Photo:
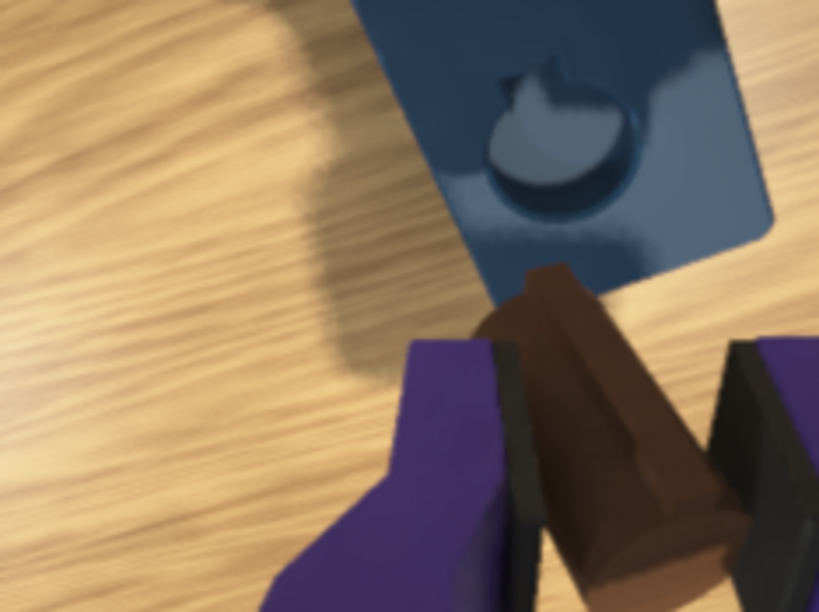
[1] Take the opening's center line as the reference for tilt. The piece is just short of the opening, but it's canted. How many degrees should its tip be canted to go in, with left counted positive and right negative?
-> -15°
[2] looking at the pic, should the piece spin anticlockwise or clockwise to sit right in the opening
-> anticlockwise
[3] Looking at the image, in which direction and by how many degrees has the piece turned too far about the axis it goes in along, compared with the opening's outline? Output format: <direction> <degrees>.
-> clockwise 23
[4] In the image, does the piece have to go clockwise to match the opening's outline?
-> No.
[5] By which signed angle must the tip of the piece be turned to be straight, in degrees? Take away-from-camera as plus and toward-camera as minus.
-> +15°
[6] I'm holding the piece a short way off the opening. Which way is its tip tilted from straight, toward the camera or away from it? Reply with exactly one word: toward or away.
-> toward
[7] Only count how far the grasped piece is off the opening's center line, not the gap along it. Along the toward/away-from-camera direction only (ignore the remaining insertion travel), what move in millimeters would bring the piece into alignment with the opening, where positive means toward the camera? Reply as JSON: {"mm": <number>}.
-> {"mm": 4.9}
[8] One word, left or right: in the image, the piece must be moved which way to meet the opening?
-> right
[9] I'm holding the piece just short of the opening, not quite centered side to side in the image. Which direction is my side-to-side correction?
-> Rightward.
